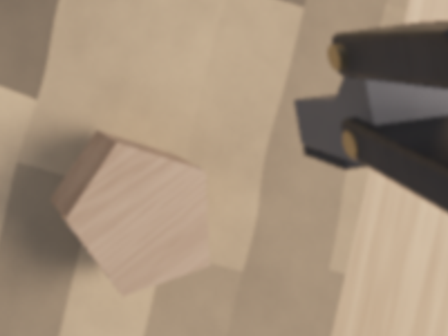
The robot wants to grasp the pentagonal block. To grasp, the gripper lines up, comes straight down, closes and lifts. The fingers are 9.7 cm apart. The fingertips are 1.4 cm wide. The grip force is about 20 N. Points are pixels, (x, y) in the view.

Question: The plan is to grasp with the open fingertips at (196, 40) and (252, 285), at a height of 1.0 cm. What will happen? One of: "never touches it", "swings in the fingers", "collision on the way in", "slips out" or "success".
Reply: never touches it
